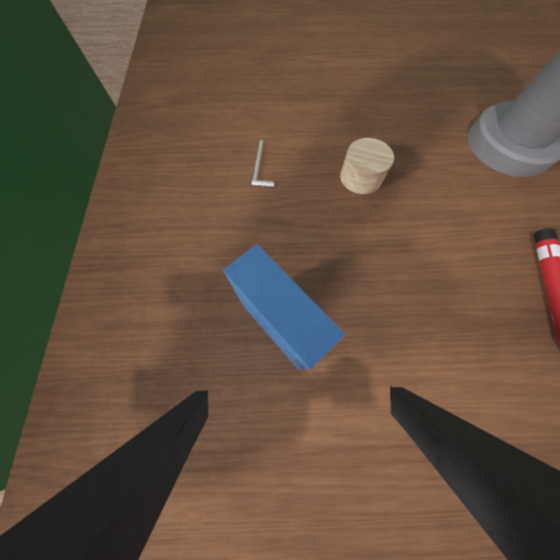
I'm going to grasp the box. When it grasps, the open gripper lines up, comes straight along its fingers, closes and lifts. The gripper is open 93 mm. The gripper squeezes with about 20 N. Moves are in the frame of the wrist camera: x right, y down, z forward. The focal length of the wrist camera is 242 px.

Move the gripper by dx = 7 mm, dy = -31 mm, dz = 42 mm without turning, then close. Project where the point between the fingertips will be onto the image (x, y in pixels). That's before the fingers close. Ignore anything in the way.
[304, 324]

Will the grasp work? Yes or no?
Yes

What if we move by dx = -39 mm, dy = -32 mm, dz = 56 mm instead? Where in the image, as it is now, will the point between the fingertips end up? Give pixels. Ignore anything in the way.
[240, 320]

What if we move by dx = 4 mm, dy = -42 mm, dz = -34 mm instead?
[317, 333]

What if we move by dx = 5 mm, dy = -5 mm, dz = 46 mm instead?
[300, 360]

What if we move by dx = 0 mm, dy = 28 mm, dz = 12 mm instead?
[297, 441]

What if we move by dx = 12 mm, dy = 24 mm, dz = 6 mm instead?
[321, 440]

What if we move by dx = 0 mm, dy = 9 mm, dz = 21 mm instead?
[296, 400]

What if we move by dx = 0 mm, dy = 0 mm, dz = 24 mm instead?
[296, 381]

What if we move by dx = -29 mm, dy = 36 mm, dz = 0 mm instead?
[243, 472]
